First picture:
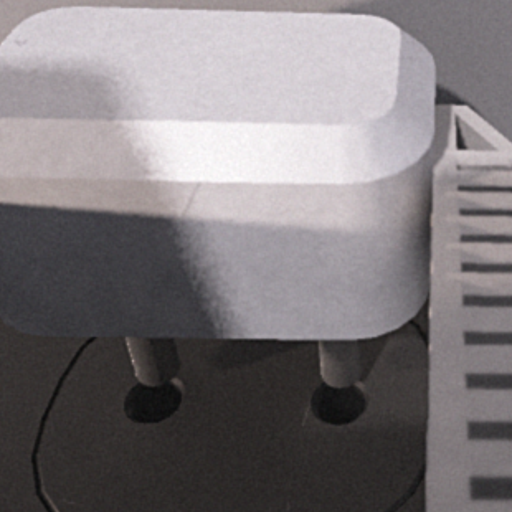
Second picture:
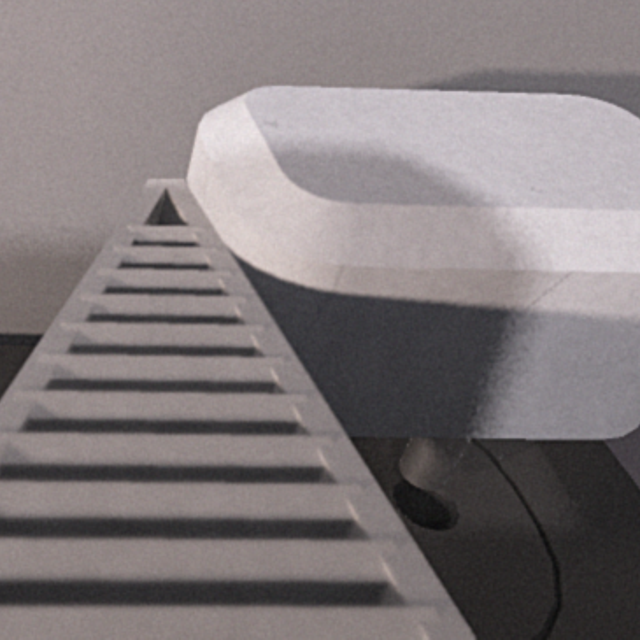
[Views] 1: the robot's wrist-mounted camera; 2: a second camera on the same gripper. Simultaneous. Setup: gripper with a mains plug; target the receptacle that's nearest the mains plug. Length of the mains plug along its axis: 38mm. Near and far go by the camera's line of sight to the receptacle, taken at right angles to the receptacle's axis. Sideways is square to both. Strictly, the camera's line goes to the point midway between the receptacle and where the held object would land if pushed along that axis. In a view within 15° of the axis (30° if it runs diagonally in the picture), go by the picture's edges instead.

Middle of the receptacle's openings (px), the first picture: (247, 399)
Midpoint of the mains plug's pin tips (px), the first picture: (251, 372)
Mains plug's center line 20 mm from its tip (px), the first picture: (227, 232)
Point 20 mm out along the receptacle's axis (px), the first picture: (222, 261)
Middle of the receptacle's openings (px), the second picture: (330, 503)
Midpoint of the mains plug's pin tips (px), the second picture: (326, 474)
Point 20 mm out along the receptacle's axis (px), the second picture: (397, 357)
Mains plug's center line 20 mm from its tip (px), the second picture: (392, 325)
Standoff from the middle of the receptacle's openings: 0.14 cm
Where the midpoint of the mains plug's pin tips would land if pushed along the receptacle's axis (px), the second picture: (323, 483)
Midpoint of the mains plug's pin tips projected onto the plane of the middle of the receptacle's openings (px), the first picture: (252, 380)
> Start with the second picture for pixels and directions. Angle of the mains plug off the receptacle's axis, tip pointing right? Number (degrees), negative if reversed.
0
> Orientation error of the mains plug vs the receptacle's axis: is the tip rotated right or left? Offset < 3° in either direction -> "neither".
neither
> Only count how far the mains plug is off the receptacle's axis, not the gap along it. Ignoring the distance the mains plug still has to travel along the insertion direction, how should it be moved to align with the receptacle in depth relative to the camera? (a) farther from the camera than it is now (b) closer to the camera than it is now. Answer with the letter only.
b
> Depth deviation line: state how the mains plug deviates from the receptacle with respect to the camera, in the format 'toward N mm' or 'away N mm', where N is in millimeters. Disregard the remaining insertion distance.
away 2.0 mm
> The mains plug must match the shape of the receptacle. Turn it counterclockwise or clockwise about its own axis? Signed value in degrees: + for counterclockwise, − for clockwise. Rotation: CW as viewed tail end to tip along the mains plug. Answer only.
0
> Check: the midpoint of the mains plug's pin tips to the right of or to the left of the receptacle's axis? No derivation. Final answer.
Left
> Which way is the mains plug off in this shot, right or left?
It's off to the left.
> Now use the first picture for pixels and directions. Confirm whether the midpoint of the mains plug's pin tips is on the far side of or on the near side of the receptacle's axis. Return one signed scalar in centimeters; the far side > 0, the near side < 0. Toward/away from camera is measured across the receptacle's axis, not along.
0.22
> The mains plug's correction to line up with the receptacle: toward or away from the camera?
Toward
